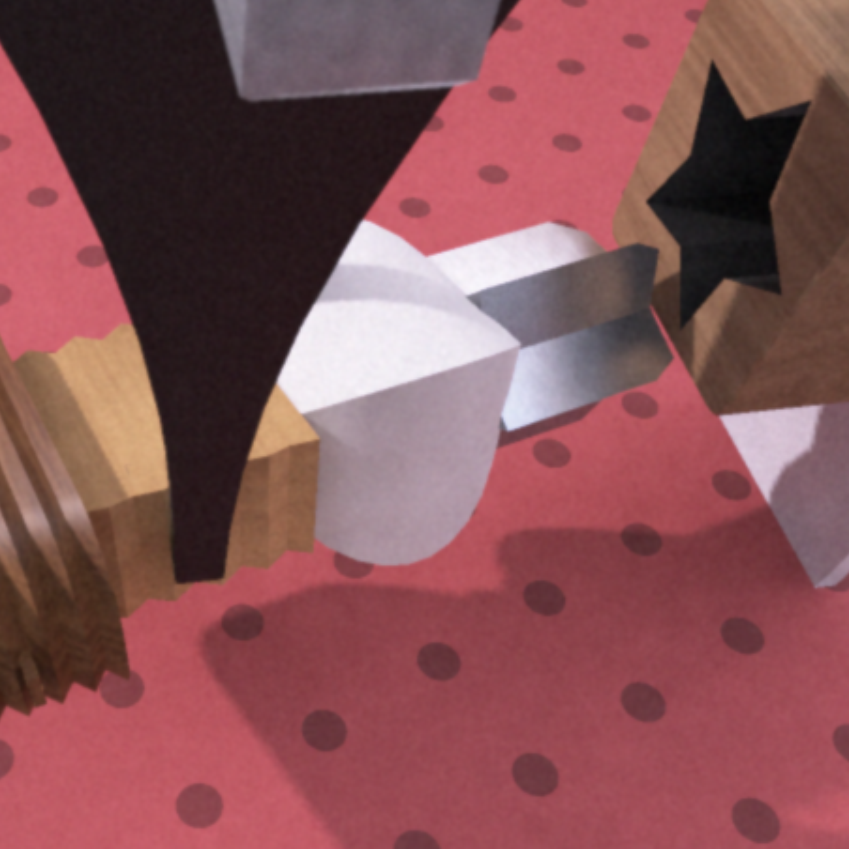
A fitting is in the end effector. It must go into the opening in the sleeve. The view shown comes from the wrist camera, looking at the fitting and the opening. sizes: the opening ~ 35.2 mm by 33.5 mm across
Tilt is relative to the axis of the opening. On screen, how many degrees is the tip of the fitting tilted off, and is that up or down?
10°, up
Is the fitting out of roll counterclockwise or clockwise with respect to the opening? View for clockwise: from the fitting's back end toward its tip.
counterclockwise
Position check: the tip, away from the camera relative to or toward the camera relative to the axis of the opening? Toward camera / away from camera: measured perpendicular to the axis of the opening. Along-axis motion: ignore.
away
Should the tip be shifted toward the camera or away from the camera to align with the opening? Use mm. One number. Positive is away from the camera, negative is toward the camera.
-17
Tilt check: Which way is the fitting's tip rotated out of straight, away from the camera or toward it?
The tip is rotated 11° away from the camera.
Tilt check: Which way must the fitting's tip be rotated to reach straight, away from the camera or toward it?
The tip must be rotated 11° toward the camera.
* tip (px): (616, 311)
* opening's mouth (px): (720, 201)
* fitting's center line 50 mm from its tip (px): (326, 402)
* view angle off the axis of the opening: 57°
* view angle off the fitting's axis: 52°
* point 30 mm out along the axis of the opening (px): (505, 220)
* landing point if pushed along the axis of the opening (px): (646, 308)
